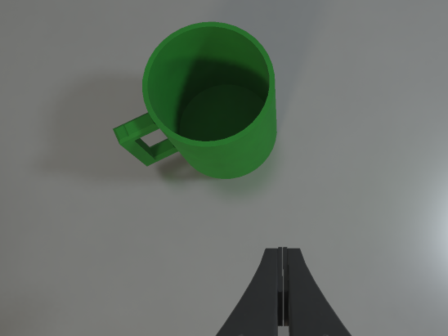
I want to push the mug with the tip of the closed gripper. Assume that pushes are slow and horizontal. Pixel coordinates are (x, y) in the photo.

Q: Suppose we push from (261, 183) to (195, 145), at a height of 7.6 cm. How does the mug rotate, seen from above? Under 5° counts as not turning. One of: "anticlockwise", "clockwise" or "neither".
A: clockwise
